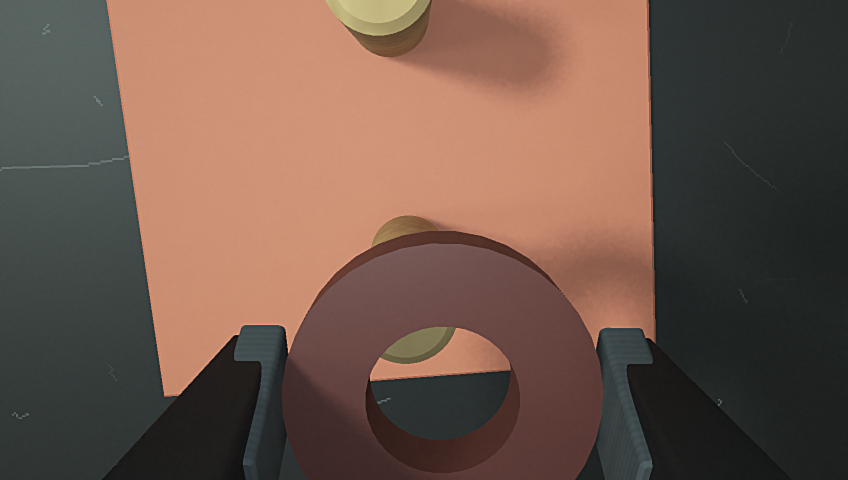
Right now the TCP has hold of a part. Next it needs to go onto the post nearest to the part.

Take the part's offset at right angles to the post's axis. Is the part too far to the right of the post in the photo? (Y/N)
Y
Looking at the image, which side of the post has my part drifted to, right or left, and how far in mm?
Right, 5 mm
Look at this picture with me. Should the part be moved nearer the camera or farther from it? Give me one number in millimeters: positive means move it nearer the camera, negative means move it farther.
+5 mm
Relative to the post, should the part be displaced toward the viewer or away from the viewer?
Toward the viewer
